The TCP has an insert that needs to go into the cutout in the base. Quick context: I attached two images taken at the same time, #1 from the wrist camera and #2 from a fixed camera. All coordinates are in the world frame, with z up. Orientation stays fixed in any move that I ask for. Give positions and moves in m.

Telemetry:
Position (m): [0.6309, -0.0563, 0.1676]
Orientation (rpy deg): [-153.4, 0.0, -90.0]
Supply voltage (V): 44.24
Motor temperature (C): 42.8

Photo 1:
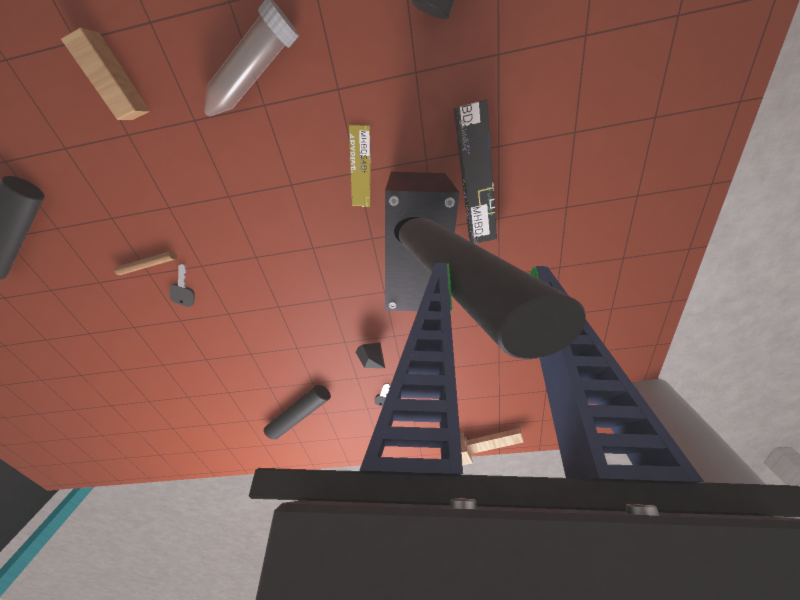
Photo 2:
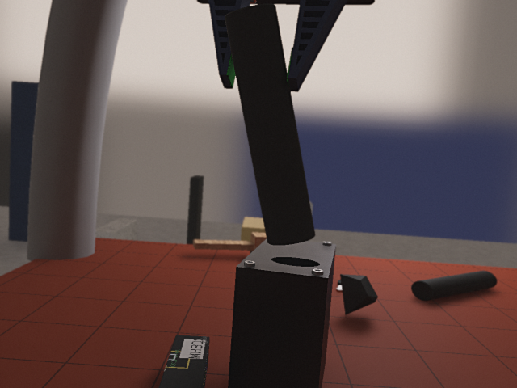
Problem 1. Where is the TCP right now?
[0.6309, -0.0563, 0.1676]
